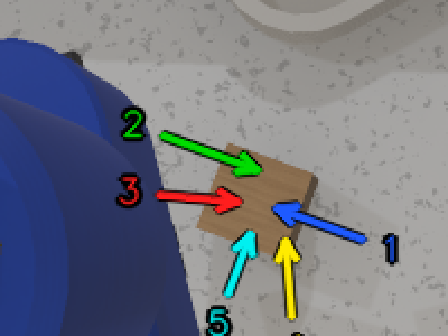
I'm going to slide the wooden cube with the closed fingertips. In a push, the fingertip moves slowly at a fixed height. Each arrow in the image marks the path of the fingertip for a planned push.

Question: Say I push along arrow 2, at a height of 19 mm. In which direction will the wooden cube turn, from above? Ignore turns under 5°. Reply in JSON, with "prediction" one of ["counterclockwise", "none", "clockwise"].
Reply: {"prediction": "clockwise"}
